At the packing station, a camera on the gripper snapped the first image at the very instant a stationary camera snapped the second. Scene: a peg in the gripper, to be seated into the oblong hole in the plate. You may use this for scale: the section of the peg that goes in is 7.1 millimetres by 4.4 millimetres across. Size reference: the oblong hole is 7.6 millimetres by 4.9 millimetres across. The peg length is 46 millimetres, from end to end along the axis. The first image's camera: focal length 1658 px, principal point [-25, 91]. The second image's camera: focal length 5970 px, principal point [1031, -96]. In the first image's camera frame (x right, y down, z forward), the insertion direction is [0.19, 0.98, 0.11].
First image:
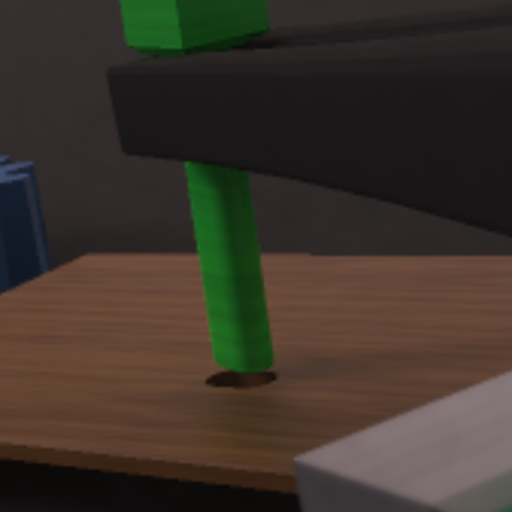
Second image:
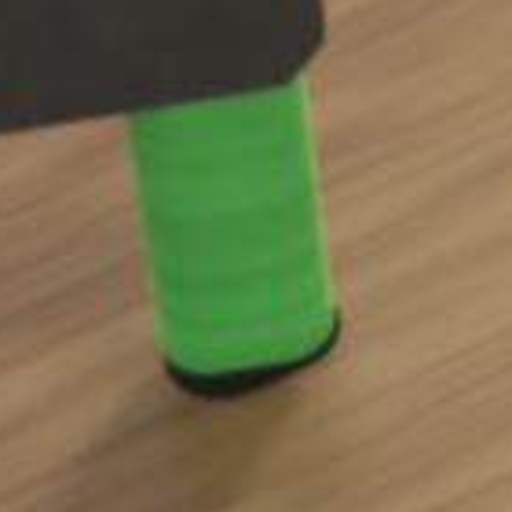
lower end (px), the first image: [244, 363]
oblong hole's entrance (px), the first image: [241, 378]
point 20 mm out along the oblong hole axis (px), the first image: [206, 181]
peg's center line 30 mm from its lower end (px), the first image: [201, 64]
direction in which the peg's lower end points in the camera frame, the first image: [0.16, 0.98, 0.14]
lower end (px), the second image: [247, 329]
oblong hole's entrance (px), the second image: [252, 341]
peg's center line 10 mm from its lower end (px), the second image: [224, 166]
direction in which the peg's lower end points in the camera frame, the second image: [0.00, 0.70, 0.72]
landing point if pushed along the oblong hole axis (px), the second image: [249, 352]
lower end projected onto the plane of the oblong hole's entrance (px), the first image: [247, 377]
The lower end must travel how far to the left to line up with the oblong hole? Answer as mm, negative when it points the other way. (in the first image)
0.6
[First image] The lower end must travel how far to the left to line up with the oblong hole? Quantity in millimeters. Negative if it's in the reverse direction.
0.6
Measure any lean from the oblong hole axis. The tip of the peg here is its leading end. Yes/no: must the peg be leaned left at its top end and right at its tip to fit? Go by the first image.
yes
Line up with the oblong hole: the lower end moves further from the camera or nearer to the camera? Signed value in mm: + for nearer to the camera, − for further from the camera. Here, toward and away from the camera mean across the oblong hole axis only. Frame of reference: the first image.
0.2
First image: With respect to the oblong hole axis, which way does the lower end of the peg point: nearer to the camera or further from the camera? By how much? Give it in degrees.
further, 1 degree
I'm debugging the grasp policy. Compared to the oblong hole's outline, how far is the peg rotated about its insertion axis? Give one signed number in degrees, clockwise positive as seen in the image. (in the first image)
22°
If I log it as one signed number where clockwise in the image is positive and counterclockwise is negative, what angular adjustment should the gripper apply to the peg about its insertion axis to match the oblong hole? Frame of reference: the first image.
-22°
